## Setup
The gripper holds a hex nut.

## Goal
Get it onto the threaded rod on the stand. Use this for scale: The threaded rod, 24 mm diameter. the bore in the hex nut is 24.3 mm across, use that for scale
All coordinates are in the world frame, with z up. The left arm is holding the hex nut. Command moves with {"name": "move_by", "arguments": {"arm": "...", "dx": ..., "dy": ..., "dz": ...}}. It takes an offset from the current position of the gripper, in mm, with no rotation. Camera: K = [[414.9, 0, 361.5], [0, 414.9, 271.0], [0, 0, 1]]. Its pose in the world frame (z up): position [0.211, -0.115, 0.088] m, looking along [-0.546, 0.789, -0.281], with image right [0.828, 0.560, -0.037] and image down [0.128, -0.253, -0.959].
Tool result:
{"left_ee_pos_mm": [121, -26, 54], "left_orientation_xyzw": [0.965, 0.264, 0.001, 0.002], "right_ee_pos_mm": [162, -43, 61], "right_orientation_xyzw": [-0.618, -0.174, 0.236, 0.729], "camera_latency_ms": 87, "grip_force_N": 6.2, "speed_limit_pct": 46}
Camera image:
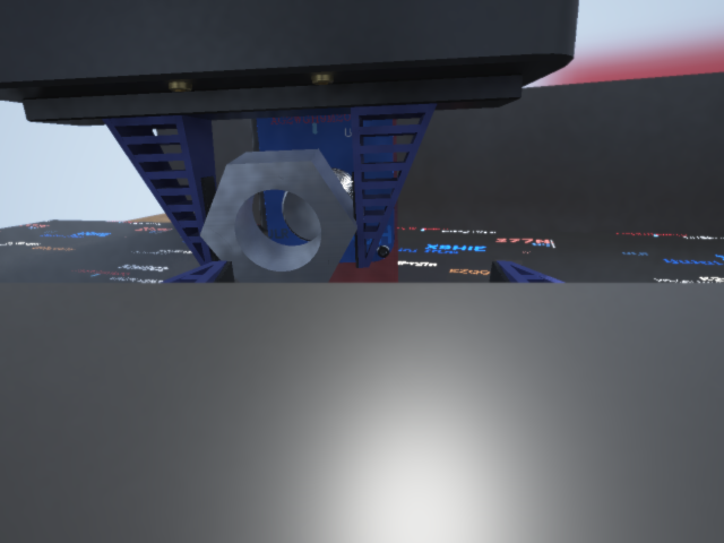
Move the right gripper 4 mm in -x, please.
{"name": "move_by", "arguments": {"arm": "right", "dx": -4, "dy": 0, "dz": 0}}
